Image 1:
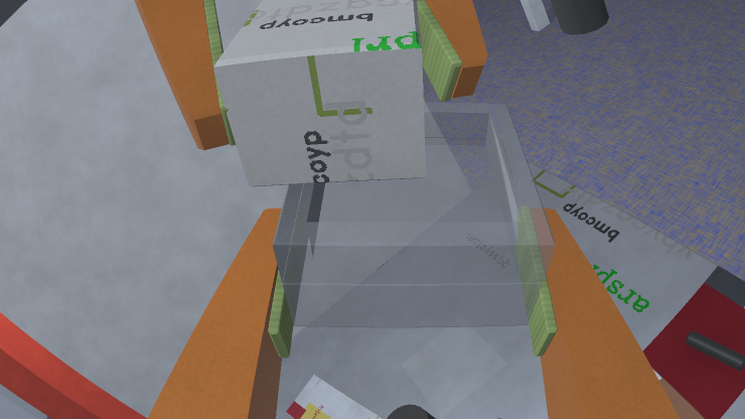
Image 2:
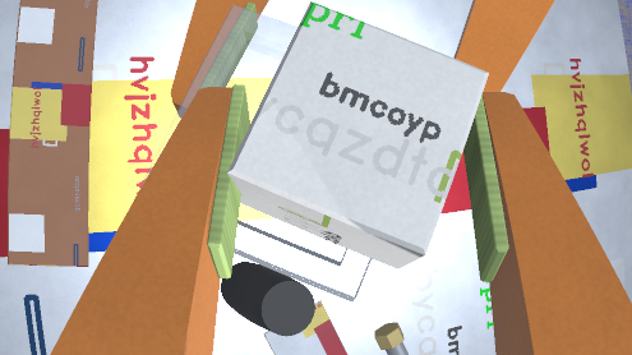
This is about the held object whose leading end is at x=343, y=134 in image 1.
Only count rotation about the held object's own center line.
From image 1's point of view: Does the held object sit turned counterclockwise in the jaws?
No
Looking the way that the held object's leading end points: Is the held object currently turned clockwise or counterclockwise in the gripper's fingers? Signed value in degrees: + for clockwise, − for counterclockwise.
21
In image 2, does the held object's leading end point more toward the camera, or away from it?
Away
